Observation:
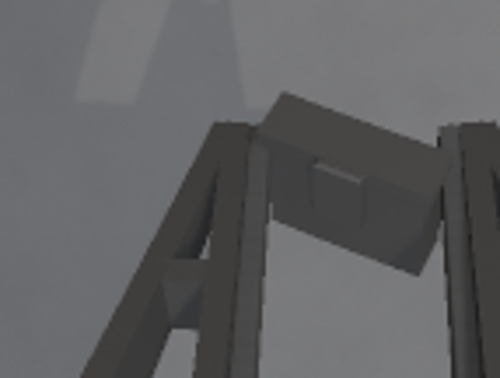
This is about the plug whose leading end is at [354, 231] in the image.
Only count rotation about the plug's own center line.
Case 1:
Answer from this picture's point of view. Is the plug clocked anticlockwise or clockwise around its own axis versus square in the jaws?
Clockwise
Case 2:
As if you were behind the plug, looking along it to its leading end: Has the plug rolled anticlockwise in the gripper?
No
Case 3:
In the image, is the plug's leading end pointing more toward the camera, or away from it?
Away
